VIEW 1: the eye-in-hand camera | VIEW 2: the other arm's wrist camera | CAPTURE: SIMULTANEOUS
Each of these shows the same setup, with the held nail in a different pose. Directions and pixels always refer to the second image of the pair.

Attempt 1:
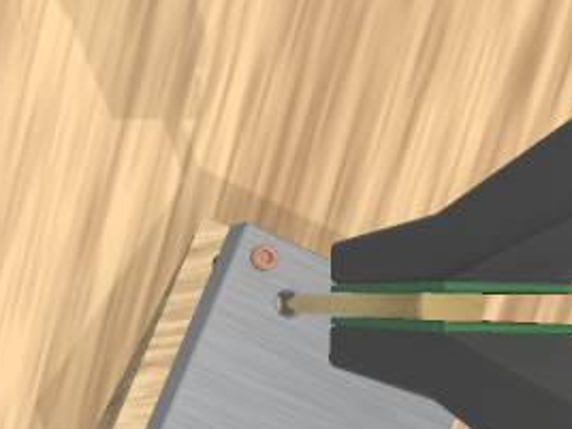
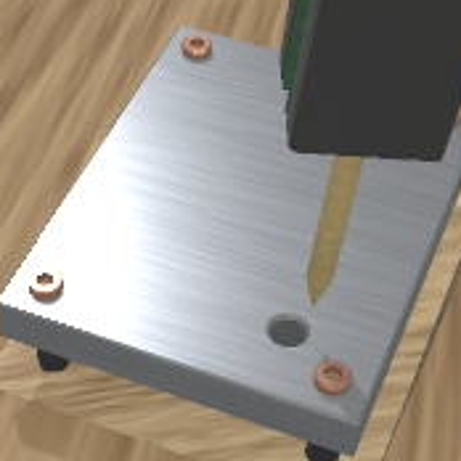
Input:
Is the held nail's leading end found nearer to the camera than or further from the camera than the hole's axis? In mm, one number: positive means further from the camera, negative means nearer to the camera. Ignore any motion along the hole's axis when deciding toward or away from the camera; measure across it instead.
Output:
0.8
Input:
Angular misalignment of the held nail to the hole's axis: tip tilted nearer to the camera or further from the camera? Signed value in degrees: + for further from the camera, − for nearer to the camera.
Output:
-4
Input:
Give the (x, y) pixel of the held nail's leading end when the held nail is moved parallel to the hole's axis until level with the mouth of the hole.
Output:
(310, 328)

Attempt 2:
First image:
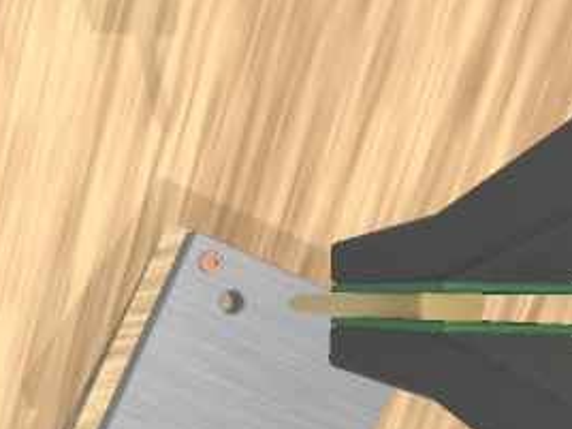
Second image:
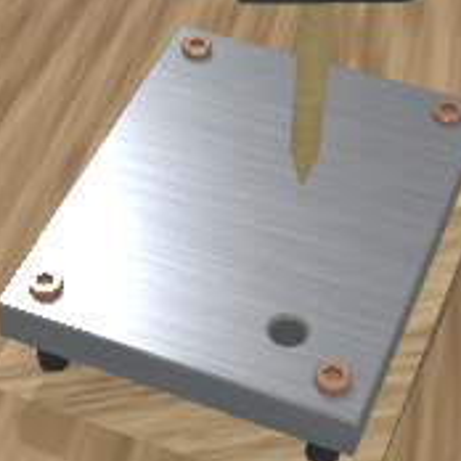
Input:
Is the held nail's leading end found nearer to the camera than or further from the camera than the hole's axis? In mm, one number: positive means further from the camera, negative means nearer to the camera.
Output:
0.0
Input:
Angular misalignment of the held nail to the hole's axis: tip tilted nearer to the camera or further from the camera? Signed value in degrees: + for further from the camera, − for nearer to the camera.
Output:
0
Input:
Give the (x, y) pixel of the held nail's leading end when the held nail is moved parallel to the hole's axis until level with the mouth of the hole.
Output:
(288, 329)

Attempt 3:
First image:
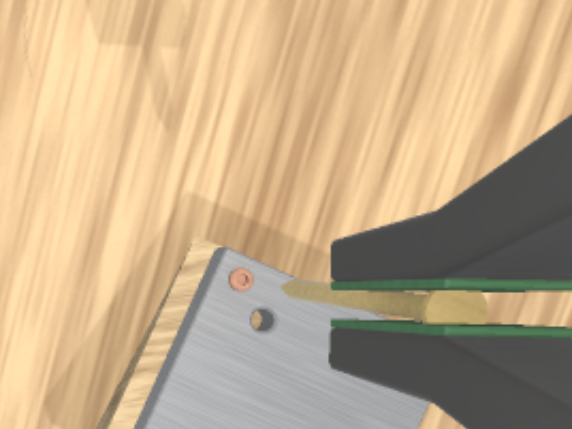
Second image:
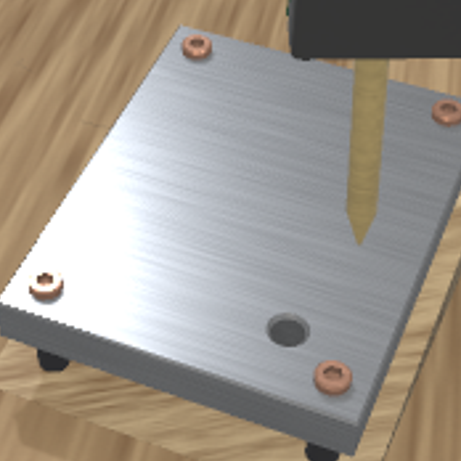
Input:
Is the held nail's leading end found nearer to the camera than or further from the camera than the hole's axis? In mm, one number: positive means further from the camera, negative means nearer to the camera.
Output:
-5.8
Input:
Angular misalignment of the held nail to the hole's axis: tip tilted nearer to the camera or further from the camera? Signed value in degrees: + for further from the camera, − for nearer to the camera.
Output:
-4
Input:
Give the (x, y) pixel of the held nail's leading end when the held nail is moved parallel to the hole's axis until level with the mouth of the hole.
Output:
(341, 369)
